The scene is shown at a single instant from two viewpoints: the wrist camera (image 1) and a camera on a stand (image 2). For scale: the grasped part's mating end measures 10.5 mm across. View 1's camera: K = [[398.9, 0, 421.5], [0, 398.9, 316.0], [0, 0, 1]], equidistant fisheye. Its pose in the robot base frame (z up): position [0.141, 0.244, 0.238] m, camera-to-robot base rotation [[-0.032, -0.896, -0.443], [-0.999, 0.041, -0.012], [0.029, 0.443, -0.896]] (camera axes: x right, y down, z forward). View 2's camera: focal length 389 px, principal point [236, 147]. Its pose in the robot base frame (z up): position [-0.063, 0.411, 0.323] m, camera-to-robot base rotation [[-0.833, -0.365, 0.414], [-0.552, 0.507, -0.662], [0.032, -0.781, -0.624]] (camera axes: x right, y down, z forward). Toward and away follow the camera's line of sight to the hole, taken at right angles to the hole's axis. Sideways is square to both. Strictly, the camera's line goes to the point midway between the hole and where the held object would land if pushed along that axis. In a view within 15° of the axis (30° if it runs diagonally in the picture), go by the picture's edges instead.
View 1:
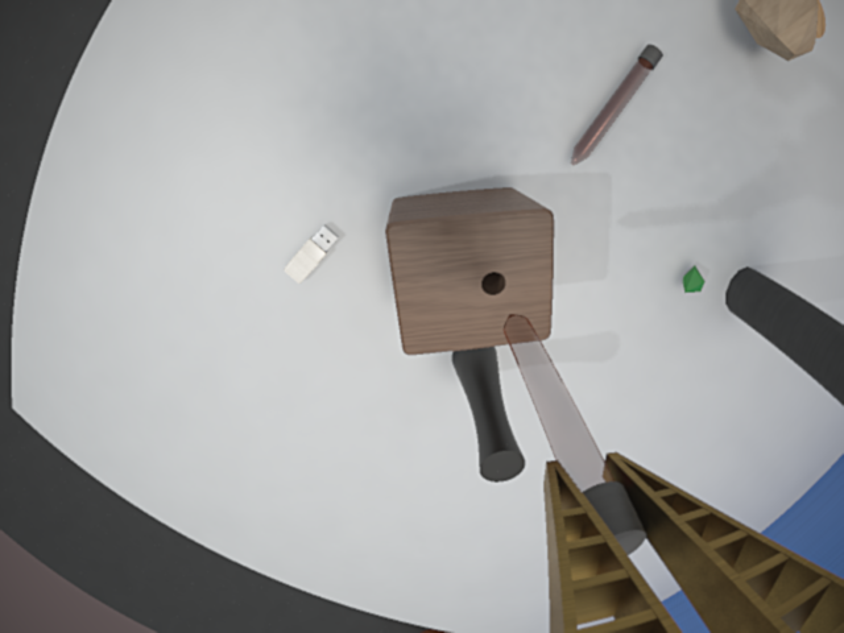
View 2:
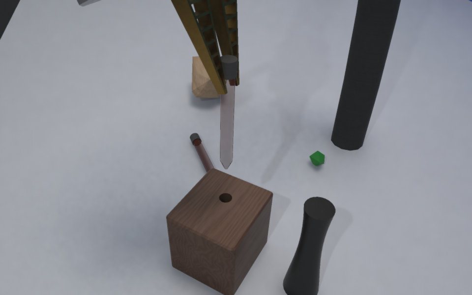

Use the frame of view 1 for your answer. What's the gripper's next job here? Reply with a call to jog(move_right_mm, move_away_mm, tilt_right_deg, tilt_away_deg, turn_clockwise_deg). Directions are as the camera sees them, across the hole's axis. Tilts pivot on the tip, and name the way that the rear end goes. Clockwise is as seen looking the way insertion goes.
jog(-0.3, 0.1, 0, 0, 0)
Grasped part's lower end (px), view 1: [511, 316]
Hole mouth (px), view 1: [493, 283]
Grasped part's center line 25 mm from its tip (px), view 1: [528, 350]
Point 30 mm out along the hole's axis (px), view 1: [508, 311]
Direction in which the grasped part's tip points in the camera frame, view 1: [-0.03, -0.44, 0.90]
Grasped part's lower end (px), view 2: [226, 168]
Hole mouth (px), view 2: [225, 197]
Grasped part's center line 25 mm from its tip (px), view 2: [226, 145]
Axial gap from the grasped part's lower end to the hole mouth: 34.9 mm
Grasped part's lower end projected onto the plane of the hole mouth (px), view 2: [225, 197]
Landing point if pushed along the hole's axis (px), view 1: [494, 283]
